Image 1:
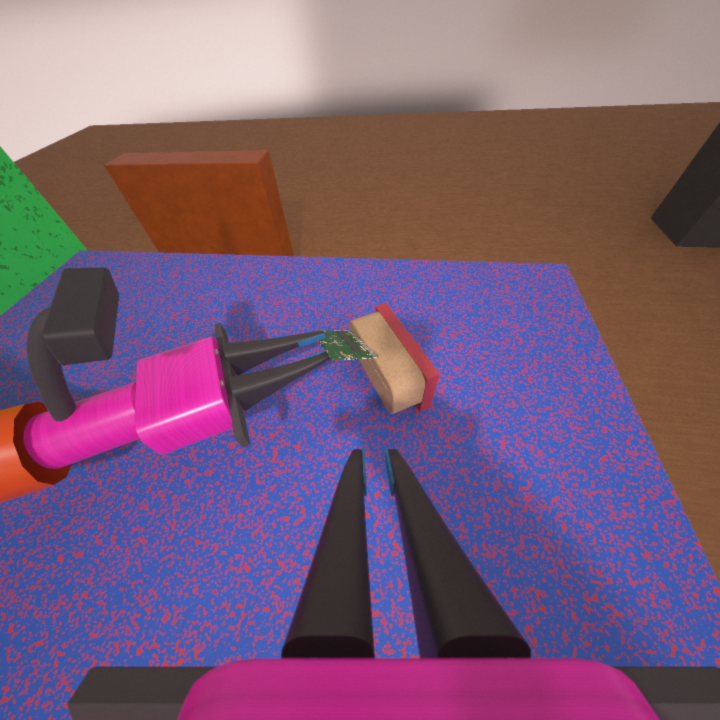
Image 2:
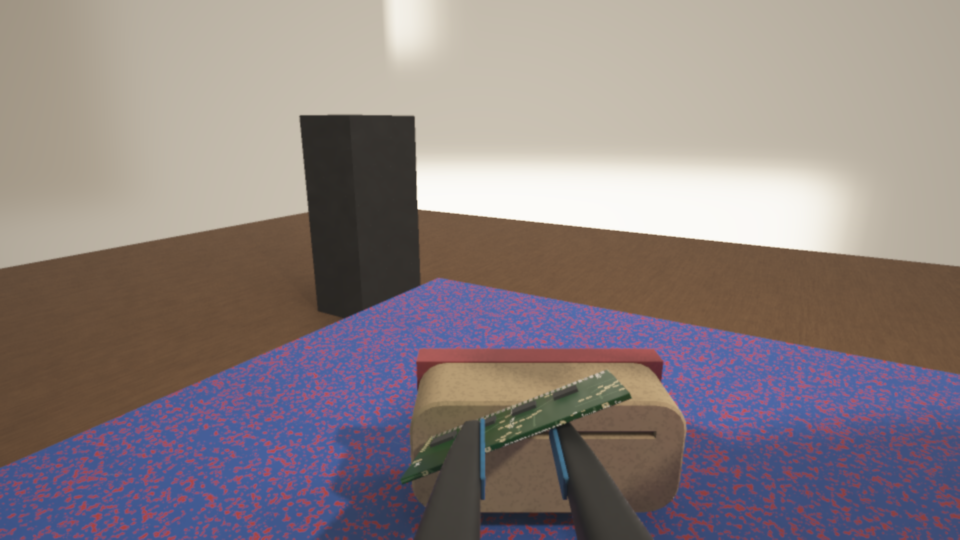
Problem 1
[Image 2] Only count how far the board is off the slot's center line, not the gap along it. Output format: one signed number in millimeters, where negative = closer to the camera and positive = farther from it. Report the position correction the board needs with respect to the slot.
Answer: 15
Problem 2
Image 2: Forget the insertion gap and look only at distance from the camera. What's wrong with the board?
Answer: Too close to the camera.
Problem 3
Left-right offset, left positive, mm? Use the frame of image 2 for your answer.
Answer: 13 mm
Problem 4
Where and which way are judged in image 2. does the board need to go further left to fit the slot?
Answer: no
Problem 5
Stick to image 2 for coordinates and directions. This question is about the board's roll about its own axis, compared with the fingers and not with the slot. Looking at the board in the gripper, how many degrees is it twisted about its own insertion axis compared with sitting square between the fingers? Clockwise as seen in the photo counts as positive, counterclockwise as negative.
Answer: -21.9°
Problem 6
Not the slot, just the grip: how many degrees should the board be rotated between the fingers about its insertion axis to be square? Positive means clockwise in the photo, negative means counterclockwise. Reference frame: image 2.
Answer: 21.9°
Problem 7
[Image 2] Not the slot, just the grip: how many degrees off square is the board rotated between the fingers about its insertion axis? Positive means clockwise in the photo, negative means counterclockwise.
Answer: -21.9°
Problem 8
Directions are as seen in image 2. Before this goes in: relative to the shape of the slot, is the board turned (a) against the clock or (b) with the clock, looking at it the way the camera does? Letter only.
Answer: a
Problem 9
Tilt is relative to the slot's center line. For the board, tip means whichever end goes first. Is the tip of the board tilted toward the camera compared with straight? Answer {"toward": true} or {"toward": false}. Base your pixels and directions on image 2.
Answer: {"toward": false}
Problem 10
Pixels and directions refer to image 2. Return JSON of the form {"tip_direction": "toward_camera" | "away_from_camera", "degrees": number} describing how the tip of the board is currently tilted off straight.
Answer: {"tip_direction": "away_from_camera", "degrees": 19.4}
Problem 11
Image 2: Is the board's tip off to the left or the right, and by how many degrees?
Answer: The right, 2.1°
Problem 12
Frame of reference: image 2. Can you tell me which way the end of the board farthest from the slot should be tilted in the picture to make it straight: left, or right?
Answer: Right
